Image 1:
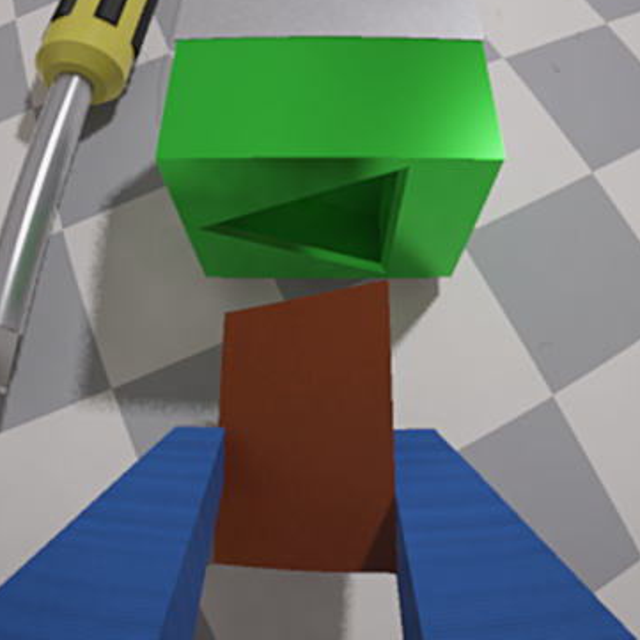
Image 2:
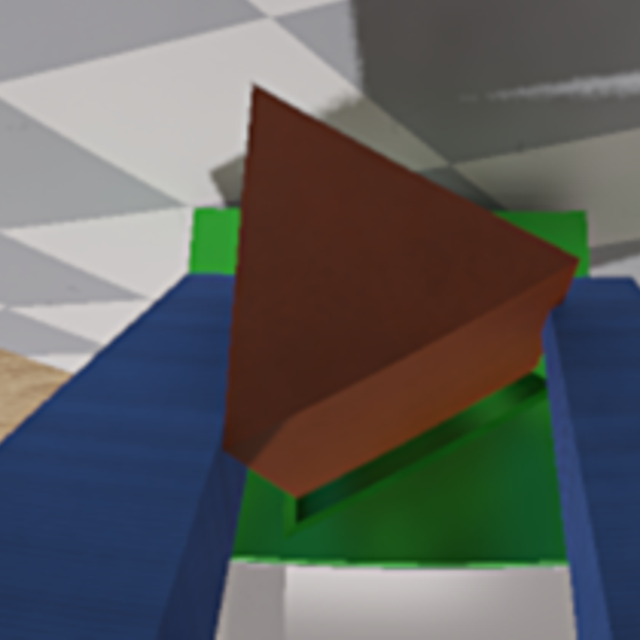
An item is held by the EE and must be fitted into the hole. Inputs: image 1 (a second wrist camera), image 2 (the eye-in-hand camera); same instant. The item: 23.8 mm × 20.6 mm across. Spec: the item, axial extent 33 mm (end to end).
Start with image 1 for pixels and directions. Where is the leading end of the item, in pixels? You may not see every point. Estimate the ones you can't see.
(327, 313)
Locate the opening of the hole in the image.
(329, 228)
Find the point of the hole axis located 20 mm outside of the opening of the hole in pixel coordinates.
(329, 366)
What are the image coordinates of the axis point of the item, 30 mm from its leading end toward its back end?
(328, 545)
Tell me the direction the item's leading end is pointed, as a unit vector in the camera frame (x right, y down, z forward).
[0.00, -0.88, 0.47]
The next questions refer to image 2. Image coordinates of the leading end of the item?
(379, 368)
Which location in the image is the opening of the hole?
(384, 382)
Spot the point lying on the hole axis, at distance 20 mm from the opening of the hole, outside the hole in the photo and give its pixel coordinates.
(372, 338)
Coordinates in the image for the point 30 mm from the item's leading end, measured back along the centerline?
(353, 272)
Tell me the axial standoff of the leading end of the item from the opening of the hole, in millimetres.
13.1 mm
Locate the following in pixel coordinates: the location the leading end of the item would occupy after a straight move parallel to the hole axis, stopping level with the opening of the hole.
(386, 393)
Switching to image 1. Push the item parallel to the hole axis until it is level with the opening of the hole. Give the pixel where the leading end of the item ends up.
(327, 225)
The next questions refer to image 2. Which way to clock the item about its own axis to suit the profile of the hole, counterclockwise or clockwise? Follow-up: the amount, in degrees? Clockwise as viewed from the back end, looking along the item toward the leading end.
0.0°
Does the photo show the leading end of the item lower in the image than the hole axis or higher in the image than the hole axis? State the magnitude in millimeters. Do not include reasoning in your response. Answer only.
lower, 1.1 mm
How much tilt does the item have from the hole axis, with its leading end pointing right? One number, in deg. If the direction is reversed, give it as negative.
0.0
